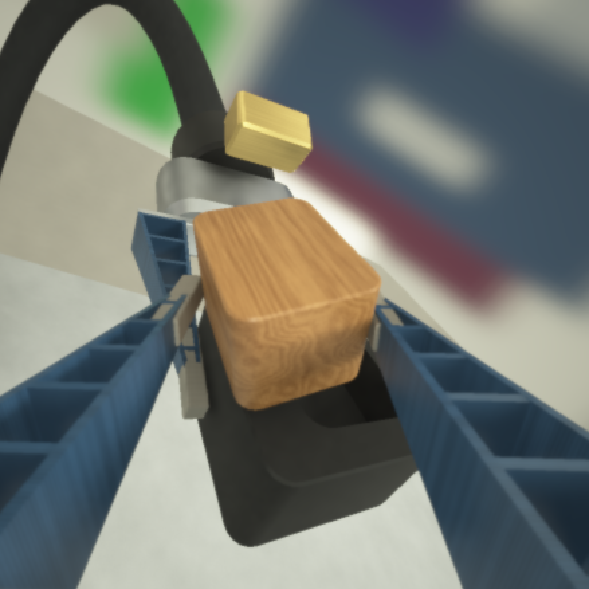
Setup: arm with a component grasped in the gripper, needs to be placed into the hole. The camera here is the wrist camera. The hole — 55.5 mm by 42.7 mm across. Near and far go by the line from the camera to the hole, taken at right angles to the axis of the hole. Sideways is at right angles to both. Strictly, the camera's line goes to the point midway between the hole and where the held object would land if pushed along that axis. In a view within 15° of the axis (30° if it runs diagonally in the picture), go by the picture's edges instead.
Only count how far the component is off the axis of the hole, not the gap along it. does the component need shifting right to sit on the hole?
yes
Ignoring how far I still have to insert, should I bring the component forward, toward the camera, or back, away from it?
I should bring it back.
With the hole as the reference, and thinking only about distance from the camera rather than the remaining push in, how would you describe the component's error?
Closer to the camera than the target
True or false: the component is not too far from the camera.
True
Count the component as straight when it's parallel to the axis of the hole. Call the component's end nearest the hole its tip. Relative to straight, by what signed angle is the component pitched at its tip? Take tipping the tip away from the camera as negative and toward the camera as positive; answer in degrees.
-14°
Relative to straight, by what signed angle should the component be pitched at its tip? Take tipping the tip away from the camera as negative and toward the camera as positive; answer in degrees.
+14°
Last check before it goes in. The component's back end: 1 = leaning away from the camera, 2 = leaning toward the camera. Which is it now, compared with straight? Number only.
2
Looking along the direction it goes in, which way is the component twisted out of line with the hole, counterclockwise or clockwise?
It's twisted 2° clockwise out of line.
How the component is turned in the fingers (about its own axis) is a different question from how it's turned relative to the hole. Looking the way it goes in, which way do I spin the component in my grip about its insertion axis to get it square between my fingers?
Clockwise
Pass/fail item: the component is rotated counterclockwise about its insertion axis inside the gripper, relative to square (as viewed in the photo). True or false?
True
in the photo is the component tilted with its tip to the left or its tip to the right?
right
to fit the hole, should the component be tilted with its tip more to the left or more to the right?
left
